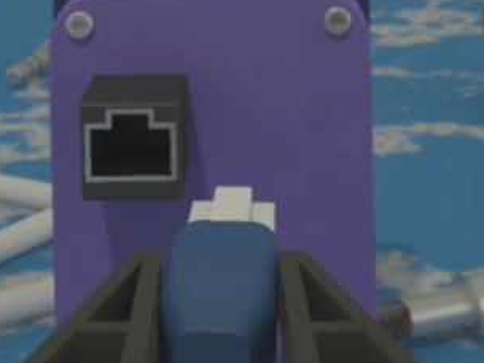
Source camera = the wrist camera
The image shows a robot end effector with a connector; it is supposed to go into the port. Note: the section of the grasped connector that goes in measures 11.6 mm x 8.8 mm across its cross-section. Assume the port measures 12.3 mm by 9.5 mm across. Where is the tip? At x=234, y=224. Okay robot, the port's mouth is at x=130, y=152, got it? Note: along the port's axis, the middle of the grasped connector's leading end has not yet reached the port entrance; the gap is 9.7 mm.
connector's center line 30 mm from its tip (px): x=218, y=321
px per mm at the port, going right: 6.6
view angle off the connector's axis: 21.6°
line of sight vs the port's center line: 18.6°
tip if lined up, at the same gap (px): x=123, y=173
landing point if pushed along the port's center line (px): x=235, y=200
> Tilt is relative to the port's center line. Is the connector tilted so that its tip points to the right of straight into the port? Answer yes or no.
yes
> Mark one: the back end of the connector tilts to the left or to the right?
left
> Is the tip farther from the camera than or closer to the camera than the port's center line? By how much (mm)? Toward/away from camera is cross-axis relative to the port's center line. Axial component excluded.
farther, 4.3 mm
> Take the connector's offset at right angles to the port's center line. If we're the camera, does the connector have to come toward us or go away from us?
toward us
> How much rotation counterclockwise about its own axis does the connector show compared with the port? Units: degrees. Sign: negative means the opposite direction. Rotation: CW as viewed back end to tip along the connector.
-1.3
